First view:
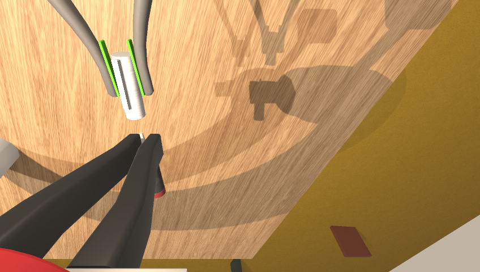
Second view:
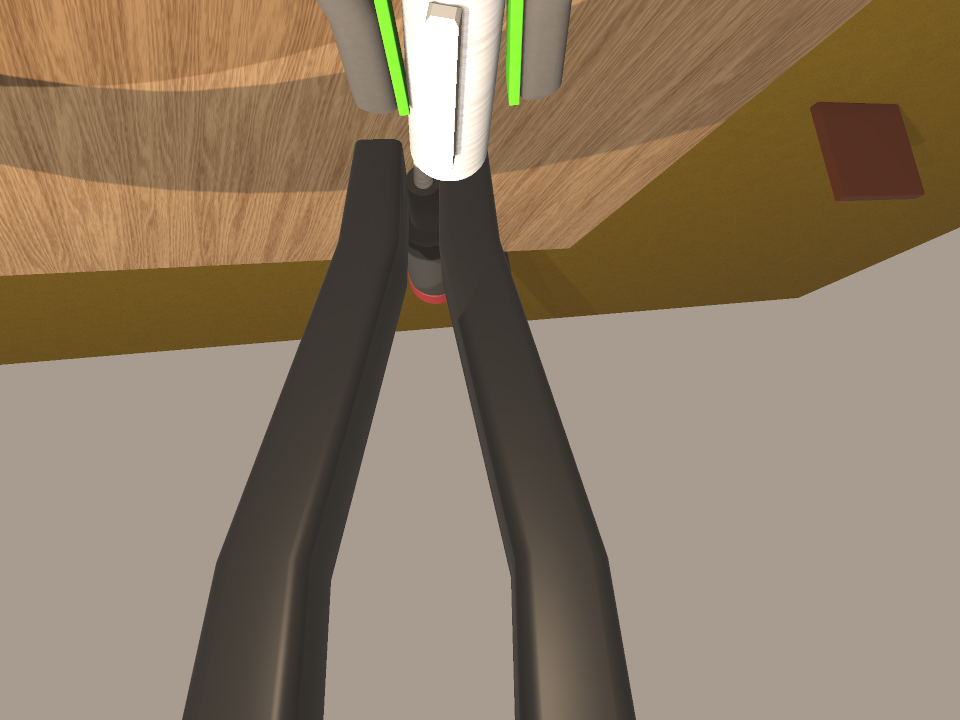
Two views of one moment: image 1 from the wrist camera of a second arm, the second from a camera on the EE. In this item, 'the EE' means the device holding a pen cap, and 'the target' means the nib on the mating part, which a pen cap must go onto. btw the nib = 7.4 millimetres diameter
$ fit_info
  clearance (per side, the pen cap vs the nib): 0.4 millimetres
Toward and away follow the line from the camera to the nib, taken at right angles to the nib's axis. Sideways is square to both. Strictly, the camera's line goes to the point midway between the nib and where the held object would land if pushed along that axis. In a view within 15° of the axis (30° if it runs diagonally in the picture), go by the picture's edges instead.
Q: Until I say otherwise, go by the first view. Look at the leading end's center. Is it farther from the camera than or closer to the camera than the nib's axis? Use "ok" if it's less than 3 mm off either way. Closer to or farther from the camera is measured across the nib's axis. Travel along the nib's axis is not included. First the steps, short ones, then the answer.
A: The first view: leading end at (136,115), nib at (141,133)
The second view: leading end at (448,147), nib at (419,151)
Let g be the gap along the axis, d the offset away from the first view's camera, and s the offset to the right in the first view
s ≈ 0.0 mm
In the first view it looks 11.5 mm out along the axis: 0.85 g + 0.52 d = 11.5
In the second view it looks 0.0 mm out along the axis: 0.49 g + 0.82 d + 0.3 s = 0.0
Solving: g = 21.3 mm, d = -12.7 mm
=> closer

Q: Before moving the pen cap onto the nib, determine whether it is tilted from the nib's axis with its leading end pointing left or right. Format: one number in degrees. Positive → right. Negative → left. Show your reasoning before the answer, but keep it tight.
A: Leading end at (136,115)
30 mm back along its center line: (126,70)
If it were straight, that would be at (123,70)
The difference has a component of 2.7 px right
At about 1.9 px/mm, that's 2.7 / 1.9 = 1.4 mm
Its rear end leans asin(1.4 / 30) = 3° that way, so its leading end points left
=> -3
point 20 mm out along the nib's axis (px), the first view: (134,109)
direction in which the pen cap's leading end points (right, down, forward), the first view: [-0.06, 0.83, 0.56]
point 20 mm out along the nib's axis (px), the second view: (411,85)
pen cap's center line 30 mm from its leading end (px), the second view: (453,9)
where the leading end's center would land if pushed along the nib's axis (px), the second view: (452,208)
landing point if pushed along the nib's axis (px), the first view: (143,142)
